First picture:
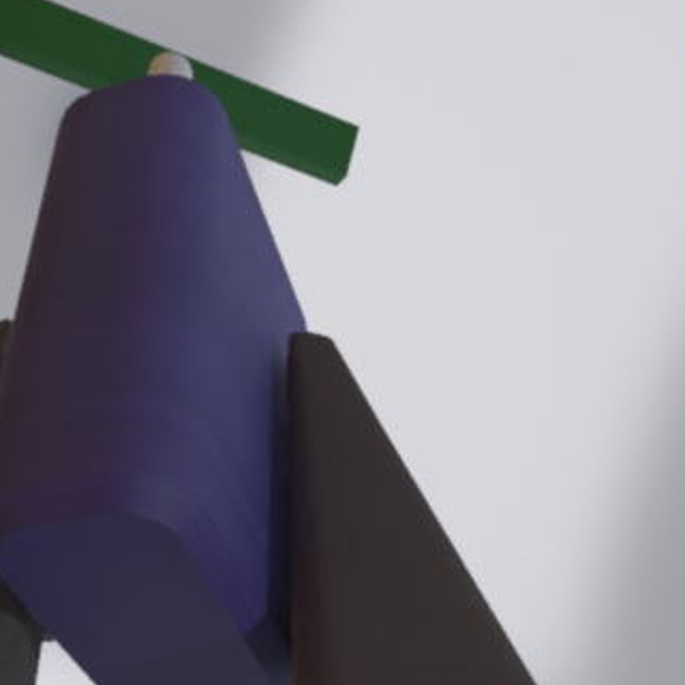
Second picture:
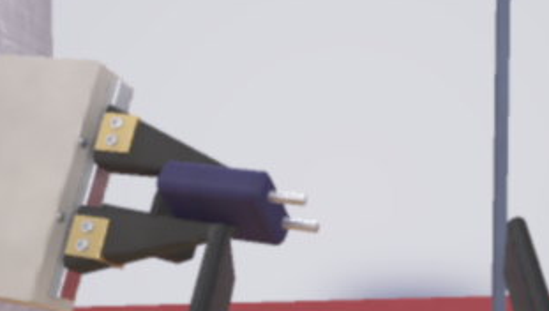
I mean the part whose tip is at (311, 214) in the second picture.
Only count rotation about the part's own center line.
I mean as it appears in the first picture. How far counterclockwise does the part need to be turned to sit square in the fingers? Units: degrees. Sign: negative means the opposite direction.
-18

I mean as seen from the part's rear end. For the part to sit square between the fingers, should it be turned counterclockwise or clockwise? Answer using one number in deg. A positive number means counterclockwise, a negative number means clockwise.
-18

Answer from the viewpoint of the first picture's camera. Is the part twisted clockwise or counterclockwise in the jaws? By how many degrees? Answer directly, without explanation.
counterclockwise, 18°

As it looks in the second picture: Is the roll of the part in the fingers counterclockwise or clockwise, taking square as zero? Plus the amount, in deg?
clockwise, 18°
